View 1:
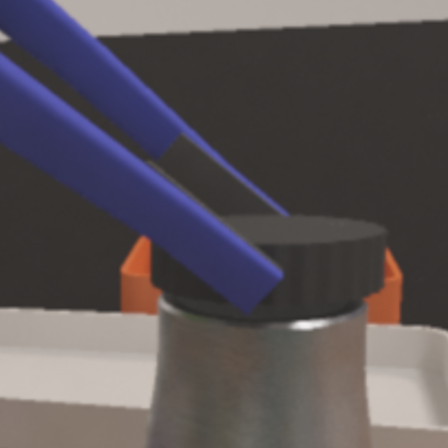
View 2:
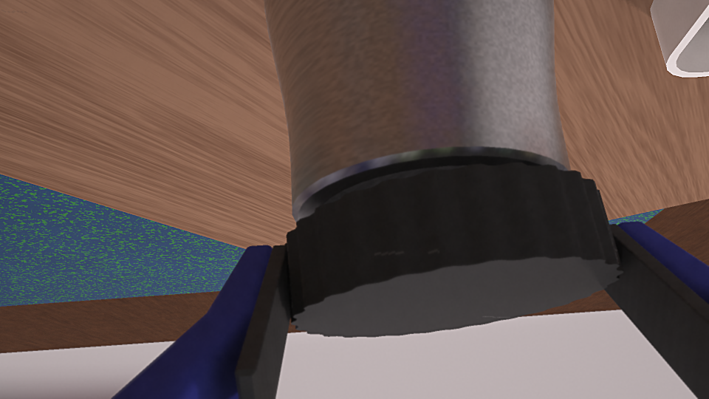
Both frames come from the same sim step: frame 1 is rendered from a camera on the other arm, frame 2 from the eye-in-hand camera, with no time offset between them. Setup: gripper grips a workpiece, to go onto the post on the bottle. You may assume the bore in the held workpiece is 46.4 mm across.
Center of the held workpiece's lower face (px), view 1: (263,283)
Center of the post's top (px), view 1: (260,296)
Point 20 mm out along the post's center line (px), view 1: (262,209)
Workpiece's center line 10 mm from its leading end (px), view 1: (264,239)
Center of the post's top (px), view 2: (430,212)
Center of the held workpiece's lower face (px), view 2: (438,229)
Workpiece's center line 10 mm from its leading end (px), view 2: (449,289)
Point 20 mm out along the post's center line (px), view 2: (444,335)
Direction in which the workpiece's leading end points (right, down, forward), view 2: [-0.12, -0.92, 0.37]
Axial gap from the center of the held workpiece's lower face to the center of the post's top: 2.9 mm
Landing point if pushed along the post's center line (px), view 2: (436,212)
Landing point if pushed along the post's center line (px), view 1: (263,295)

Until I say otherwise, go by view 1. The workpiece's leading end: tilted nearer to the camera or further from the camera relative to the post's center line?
Nearer

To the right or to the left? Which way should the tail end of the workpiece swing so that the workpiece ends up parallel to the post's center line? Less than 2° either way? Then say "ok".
ok

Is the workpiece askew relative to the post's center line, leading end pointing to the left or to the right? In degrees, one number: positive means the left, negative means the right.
0

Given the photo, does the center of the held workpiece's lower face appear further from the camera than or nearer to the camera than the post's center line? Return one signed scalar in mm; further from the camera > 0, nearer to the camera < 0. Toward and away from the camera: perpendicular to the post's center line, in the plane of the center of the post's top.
1.1

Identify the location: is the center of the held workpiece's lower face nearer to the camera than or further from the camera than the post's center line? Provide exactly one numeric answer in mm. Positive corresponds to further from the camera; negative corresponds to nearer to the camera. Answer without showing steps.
1.1

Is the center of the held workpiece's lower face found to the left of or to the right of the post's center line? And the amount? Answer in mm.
Right, 0.7 mm
